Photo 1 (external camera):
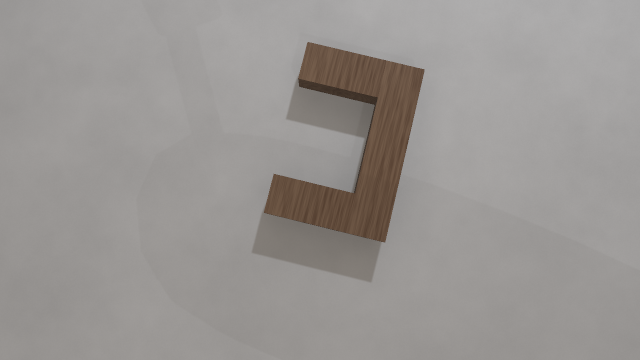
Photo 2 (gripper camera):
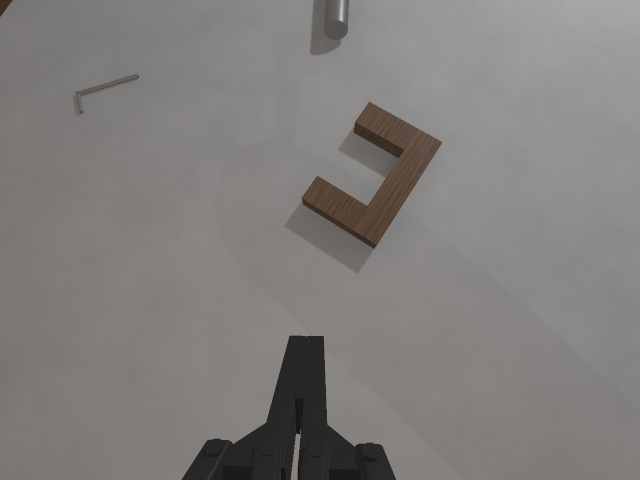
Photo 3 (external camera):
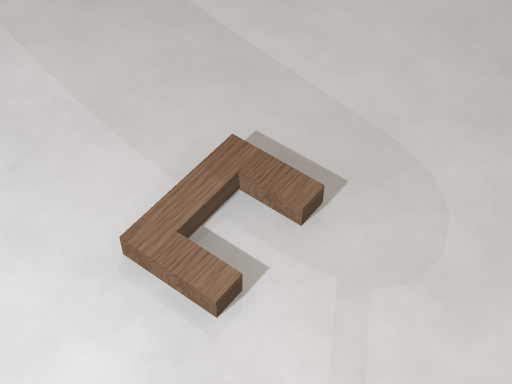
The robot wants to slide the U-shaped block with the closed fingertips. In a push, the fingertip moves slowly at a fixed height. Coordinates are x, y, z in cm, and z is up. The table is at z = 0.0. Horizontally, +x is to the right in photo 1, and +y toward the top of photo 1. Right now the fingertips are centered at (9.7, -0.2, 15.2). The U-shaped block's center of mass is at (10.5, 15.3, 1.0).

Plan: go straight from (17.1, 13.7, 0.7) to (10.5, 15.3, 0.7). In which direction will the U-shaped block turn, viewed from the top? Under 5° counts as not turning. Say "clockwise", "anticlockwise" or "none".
none
